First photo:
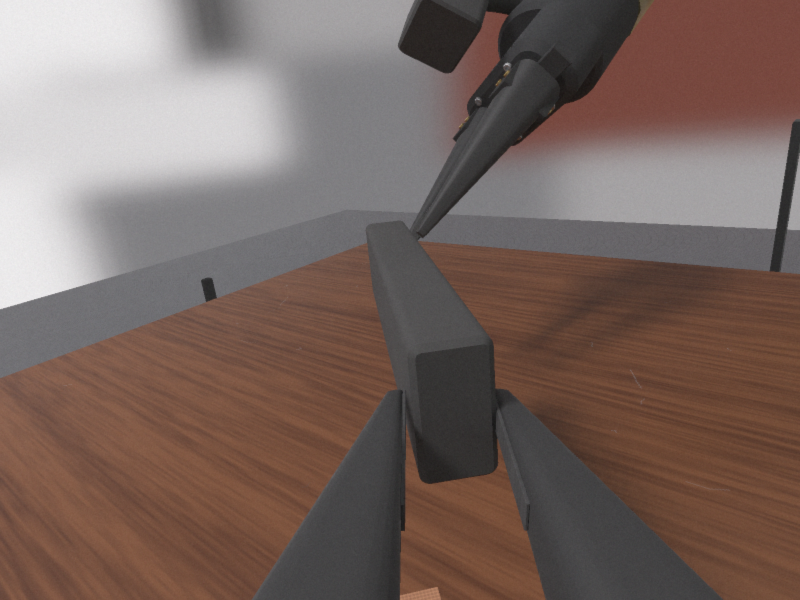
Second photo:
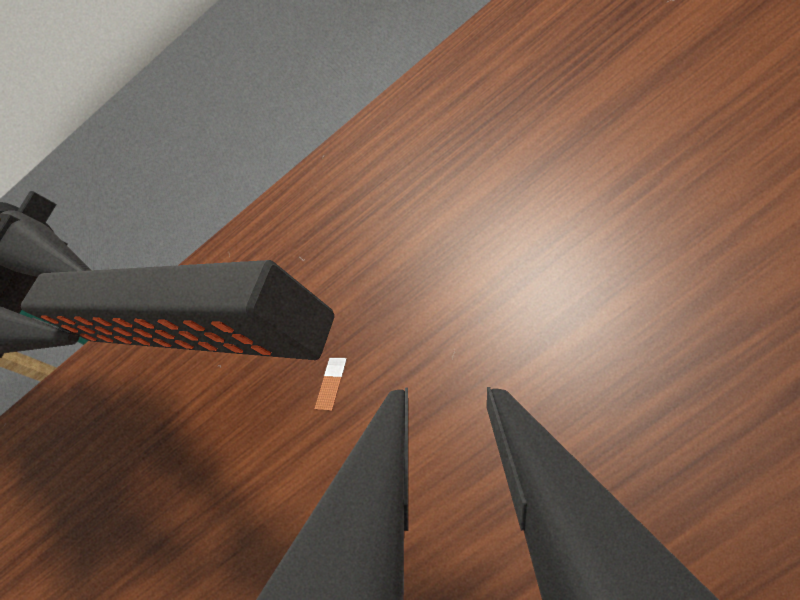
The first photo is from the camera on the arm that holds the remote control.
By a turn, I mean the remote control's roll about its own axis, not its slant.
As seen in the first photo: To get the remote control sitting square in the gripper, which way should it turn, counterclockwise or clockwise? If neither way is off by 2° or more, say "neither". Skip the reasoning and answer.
clockwise

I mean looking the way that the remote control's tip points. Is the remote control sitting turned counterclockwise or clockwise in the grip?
counterclockwise

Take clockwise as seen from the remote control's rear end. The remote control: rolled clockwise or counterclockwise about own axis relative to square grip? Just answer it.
counterclockwise

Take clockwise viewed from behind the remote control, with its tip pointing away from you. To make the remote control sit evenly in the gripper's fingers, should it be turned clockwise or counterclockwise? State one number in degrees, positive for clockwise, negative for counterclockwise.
4
